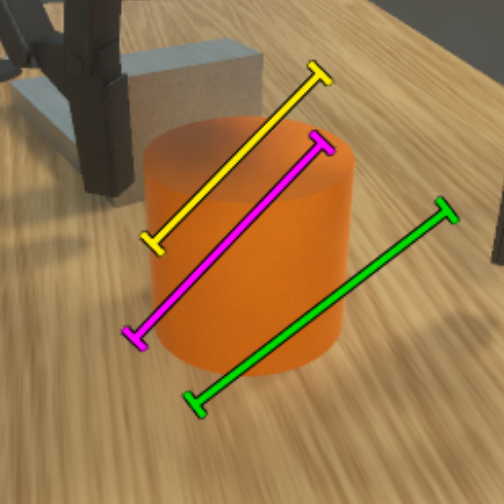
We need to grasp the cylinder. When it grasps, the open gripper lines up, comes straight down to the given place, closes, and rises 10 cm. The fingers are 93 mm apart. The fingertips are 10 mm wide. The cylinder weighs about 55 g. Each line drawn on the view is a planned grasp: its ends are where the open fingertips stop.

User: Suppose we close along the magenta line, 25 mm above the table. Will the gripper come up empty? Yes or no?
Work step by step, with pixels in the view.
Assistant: Open fingertips: [134, 338] and [322, 142]
Way in: clear.
The fingers overlap it by 15 mm from their tips.
Width at the pads: 43 mm
Once gripped, the pads press on it head-on.
Weight: about 55 g
Center of mass: [248, 239], 0 mm horizontally from the middle of where it's gripped
The pads can hold that.
Answer: No
